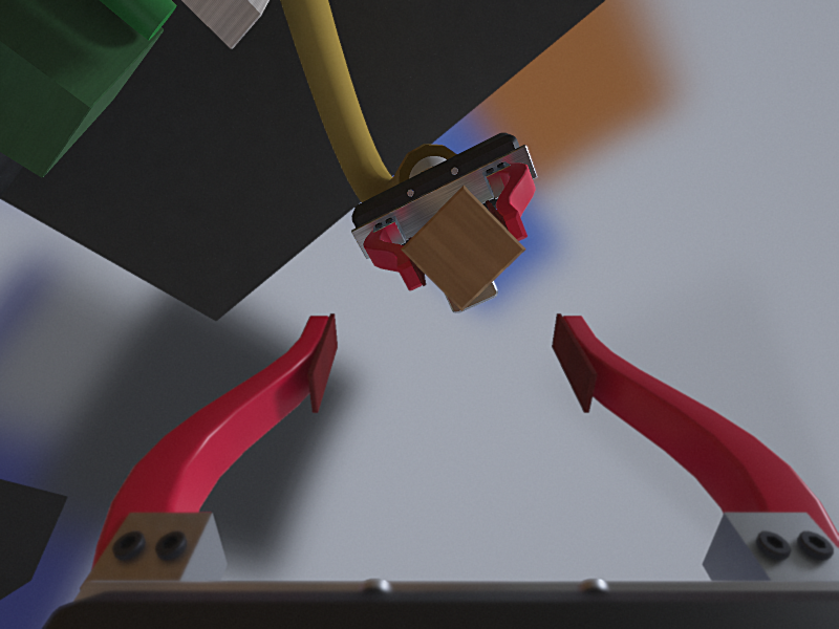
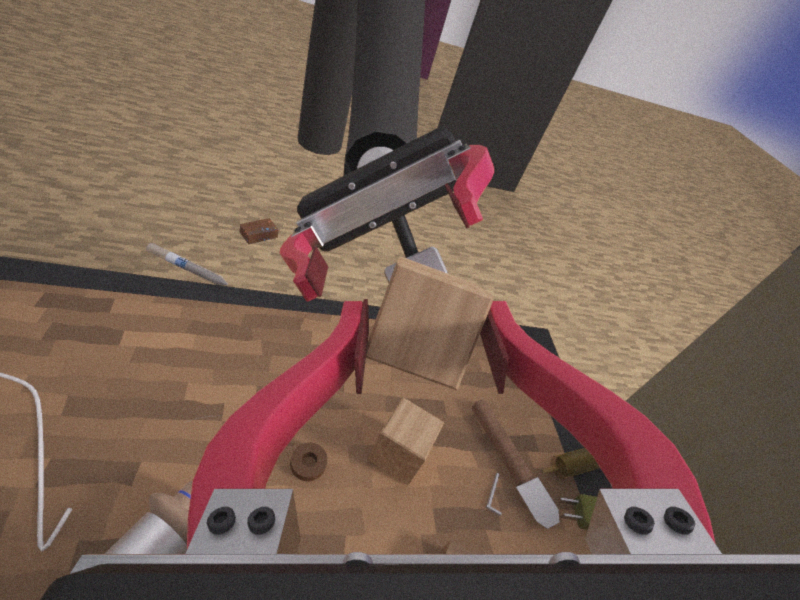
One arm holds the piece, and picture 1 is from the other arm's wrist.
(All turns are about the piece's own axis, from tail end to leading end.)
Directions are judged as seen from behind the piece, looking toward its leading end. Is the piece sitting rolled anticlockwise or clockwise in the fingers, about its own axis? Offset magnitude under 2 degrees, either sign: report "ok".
clockwise
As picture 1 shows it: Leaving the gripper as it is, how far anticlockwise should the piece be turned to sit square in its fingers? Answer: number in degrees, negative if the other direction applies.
-20
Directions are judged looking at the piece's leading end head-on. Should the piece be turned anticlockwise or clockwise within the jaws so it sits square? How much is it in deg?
20 degrees clockwise
